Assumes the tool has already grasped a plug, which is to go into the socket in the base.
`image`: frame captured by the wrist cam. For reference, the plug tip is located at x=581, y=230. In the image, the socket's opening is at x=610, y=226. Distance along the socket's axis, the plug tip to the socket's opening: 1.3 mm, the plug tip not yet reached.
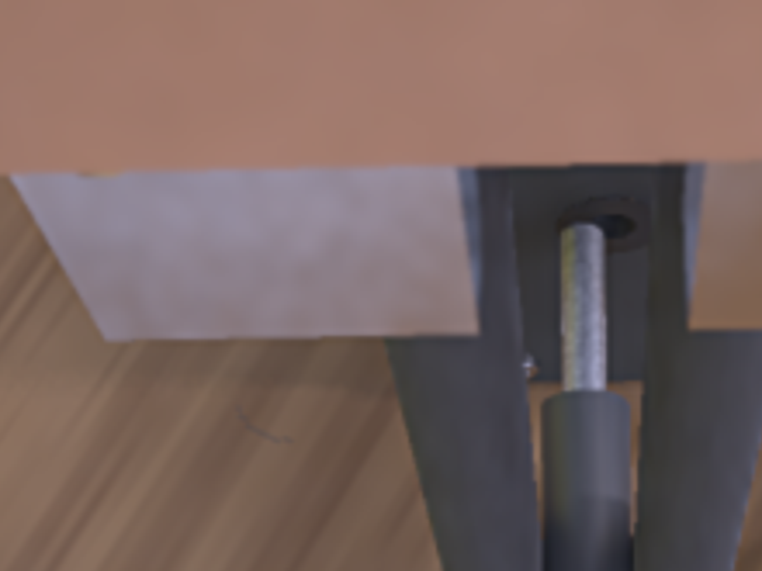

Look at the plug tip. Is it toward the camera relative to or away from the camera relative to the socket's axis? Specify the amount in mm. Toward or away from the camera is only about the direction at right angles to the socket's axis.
Toward, 1.7 mm
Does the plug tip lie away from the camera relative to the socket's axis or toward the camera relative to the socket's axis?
Toward
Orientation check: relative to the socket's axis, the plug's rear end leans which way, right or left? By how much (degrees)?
0°
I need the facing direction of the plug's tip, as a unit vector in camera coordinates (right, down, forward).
[-0.02, -0.96, 0.29]
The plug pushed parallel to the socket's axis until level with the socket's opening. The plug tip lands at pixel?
x=581, y=218
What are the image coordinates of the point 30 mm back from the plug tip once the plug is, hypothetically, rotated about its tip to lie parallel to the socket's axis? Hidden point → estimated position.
x=587, y=532
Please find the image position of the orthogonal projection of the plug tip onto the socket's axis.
x=610, y=238
